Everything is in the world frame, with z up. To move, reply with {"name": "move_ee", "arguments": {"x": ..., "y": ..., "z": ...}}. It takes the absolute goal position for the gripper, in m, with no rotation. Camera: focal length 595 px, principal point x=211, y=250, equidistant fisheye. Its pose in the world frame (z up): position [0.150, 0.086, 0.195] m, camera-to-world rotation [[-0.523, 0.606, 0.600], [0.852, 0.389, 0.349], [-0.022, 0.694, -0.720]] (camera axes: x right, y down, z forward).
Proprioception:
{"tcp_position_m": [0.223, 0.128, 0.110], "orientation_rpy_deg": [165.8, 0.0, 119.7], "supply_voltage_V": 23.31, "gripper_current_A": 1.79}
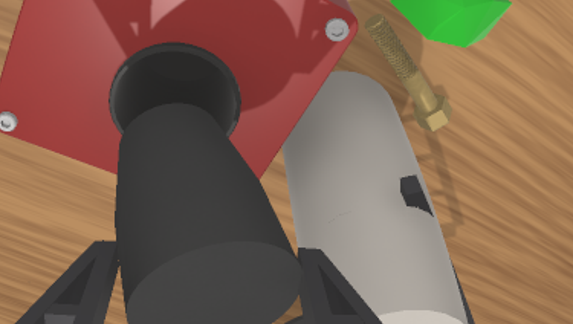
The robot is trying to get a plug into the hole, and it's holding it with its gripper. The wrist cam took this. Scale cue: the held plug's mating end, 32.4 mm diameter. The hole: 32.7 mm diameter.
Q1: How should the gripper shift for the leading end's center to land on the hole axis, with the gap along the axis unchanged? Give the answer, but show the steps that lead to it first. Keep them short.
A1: Now at [0.223, 0.128, 0.110]
Move by [0.001, 0.000, 0.000]
x: 0.223 + 0.001 = 0.224
y: 0.128 + 0.000 = 0.128
z: 0.110 + 0.000 = 0.110
Final answer: {"name": "move_ee", "arguments": {"x": 0.224, "y": 0.128, "z": 0.110}}
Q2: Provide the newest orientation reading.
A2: [165.8, 0.0, 119.7]
